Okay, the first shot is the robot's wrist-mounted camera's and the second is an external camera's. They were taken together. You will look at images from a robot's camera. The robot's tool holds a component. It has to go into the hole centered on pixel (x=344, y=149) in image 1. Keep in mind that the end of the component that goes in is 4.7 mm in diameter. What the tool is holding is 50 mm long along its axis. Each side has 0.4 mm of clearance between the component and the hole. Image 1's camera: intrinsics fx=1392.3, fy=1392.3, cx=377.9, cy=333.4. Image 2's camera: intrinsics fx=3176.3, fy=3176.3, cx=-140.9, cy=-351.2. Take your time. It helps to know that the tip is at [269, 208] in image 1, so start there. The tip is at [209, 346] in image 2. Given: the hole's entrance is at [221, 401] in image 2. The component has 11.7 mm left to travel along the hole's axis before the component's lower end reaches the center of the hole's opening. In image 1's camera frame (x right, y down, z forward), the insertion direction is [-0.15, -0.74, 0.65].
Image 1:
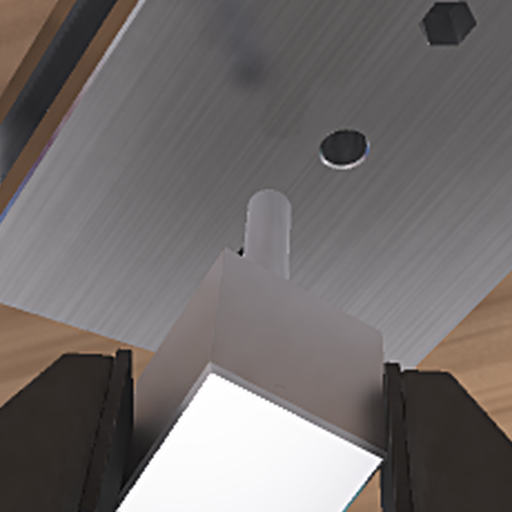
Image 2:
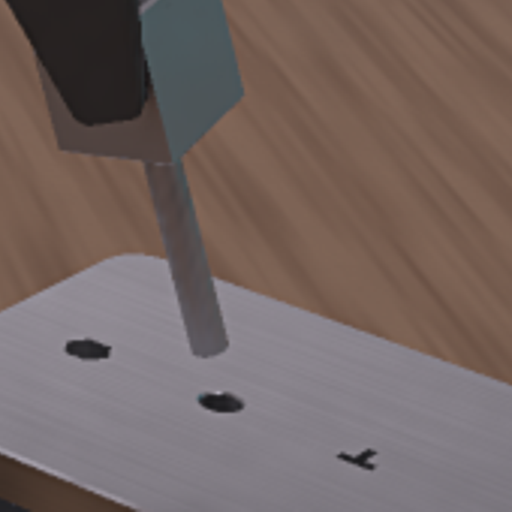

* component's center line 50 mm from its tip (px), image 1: [248, 484]
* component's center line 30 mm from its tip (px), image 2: [154, 129]
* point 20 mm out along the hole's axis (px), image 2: [235, 252]
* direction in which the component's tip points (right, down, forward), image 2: [0.25, 0.92, 0.30]
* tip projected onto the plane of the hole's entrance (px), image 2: [201, 436]
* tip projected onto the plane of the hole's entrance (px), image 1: [259, 139]

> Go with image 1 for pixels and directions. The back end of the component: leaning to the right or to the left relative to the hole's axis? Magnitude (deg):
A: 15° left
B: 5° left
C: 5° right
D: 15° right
B

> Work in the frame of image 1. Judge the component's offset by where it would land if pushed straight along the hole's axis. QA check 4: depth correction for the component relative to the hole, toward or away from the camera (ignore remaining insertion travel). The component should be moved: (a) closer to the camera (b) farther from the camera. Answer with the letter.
b

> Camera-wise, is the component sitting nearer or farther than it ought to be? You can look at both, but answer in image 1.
nearer

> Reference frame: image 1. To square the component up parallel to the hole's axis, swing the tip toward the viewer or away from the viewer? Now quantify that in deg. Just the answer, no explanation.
toward, 18°

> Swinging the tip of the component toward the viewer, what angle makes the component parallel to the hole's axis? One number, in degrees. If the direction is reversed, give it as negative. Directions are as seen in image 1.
18

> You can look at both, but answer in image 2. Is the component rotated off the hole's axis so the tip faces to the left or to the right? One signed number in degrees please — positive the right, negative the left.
17
